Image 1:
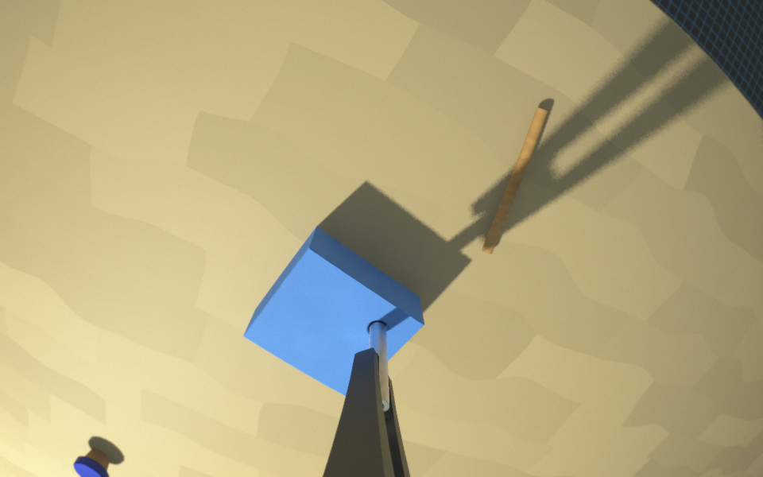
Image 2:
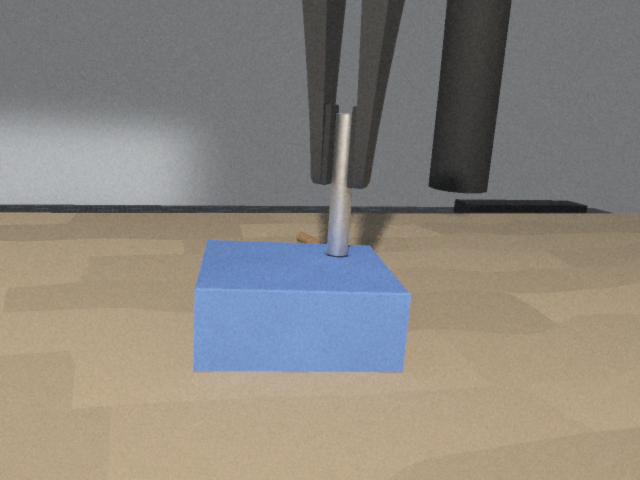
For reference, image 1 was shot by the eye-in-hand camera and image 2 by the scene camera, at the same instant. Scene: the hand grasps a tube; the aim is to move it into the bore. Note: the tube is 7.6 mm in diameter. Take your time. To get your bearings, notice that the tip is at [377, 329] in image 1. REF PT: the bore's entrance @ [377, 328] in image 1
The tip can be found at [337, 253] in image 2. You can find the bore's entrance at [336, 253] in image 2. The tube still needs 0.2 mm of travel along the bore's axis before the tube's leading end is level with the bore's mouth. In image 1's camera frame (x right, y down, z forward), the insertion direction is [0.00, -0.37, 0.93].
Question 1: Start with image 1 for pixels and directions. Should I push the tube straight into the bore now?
Yes. It's lined up and straight, so guide it straight in.
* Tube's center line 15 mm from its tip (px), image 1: [378, 349]
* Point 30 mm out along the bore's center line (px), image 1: [378, 371]
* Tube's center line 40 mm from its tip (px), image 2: [345, 141]
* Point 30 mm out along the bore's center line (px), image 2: [342, 170]
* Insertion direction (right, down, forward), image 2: [-0.07, 0.97, 0.23]
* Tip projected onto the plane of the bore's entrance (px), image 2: [336, 253]
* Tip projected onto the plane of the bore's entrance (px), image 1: [377, 329]
